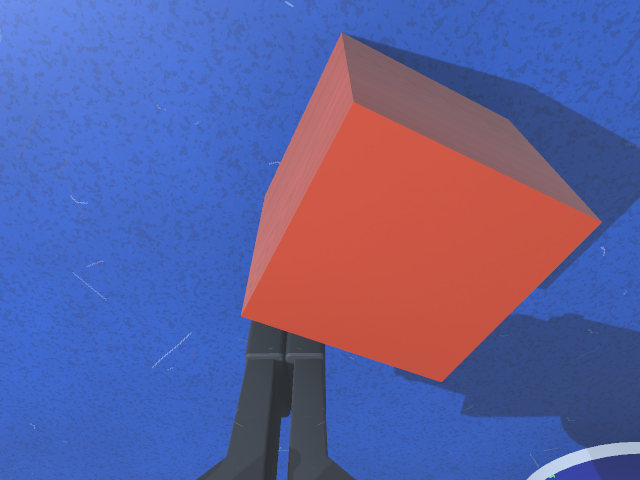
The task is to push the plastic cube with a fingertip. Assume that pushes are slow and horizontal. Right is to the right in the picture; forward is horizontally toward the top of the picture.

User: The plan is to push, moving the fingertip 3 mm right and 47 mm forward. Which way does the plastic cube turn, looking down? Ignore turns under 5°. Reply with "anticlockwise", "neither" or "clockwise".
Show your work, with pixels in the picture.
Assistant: The push goes from (292, 319) to (297, 178).
In the picture, it goes mostly up.
The center of mass is at (391, 205). Projected to the push's height, it's at (383, 175).
The push's line passes left of the center of mass.
Pushing up, left of the center of mass, turns it clockwise.
Answer: clockwise
